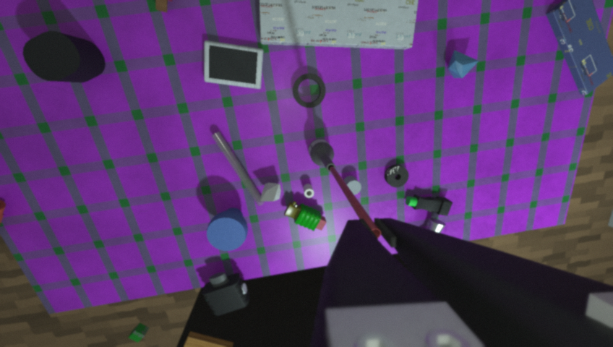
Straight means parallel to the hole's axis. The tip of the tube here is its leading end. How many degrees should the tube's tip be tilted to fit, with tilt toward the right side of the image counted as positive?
-3°

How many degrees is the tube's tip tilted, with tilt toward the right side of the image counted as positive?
3°

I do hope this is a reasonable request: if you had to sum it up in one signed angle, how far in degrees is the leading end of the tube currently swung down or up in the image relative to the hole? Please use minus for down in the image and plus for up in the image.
-5°
